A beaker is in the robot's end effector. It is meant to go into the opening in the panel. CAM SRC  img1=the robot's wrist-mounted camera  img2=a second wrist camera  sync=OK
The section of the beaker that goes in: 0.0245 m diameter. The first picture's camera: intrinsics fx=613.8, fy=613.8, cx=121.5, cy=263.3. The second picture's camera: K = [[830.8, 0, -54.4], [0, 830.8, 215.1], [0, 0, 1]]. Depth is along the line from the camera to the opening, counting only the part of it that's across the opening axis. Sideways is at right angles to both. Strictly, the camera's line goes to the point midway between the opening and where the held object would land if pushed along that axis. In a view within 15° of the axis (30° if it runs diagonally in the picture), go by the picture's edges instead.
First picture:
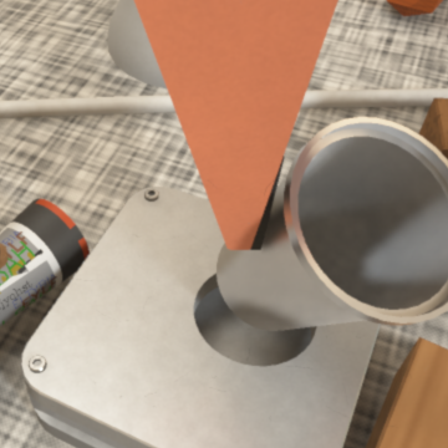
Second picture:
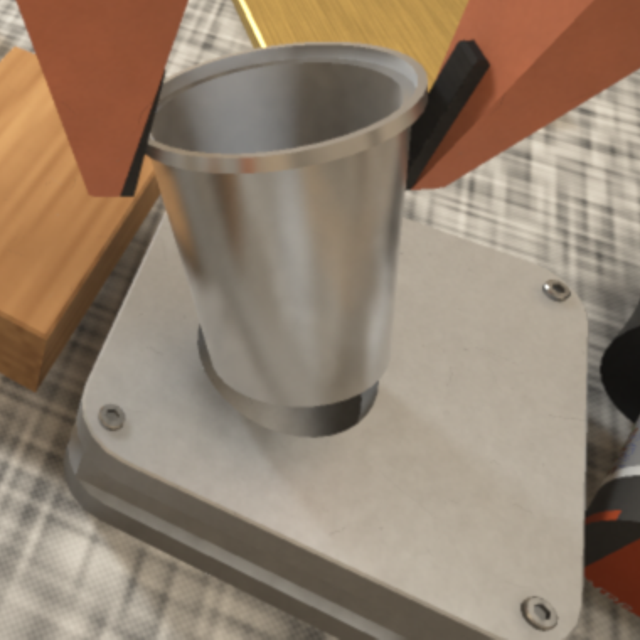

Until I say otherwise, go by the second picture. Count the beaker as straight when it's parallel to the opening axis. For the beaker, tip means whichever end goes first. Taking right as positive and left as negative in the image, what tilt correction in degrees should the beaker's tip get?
-27.6°
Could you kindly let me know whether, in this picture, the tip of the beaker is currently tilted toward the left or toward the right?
The tip is tilted toward the right.
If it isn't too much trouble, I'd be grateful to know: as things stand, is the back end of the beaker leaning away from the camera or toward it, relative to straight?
Away
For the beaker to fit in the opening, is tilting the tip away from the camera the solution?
Yes
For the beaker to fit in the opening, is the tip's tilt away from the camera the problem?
No
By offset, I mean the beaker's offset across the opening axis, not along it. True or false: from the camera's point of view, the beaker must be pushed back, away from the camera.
True
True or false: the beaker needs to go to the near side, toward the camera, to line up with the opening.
False
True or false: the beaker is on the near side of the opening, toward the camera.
True
